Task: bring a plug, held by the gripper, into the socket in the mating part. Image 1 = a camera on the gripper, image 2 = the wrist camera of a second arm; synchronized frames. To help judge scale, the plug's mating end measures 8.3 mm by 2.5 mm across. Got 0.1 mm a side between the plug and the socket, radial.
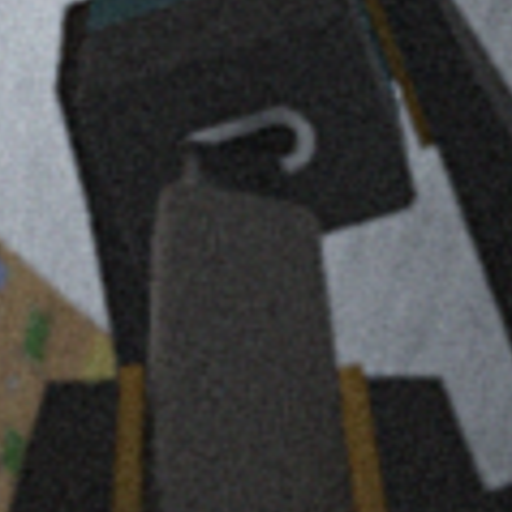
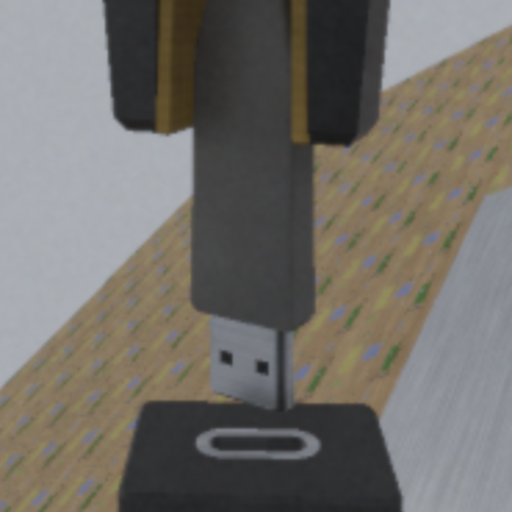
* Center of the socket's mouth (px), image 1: (245, 151)
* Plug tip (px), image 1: (232, 161)
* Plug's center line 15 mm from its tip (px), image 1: (239, 314)
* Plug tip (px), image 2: (251, 398)
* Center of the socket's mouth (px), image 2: (257, 443)
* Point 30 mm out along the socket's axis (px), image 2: (249, 88)
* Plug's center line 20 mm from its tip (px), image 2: (252, 163)
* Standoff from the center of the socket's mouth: 3.0 mm
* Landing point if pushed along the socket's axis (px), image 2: (251, 435)
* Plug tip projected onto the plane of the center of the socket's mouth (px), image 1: (232, 135)

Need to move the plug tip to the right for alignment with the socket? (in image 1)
Yes

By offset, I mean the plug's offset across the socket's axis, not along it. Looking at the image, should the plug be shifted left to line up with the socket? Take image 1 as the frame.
No

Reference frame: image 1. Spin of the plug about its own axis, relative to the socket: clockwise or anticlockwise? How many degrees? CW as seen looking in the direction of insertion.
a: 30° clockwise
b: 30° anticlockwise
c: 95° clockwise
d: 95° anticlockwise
a

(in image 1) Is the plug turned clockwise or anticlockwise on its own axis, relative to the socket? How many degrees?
30° clockwise

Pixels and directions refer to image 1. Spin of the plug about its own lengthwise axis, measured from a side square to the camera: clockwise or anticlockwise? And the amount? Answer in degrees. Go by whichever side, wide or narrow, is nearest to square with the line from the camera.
13° clockwise

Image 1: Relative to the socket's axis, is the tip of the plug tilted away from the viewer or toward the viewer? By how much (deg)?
2° away

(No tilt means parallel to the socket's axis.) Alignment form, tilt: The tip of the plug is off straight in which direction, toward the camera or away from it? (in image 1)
The tip is off straight by 2° away from the camera.

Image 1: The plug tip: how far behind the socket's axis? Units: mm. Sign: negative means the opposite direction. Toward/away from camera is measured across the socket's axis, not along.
-1.2

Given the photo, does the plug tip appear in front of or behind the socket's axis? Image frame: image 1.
In front

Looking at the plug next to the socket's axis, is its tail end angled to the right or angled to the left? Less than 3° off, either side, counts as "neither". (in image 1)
neither

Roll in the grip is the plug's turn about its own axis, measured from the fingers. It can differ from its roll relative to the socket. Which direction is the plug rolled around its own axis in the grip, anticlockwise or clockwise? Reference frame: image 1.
Clockwise
